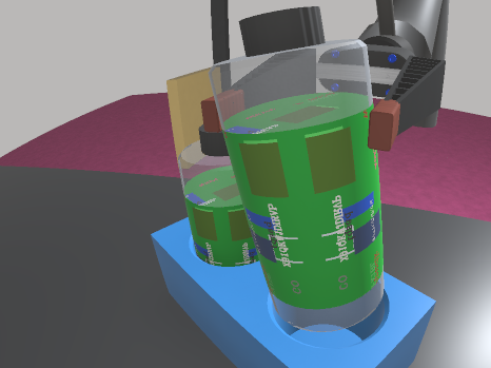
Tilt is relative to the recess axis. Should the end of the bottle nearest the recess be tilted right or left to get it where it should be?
left
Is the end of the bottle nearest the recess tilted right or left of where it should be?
right
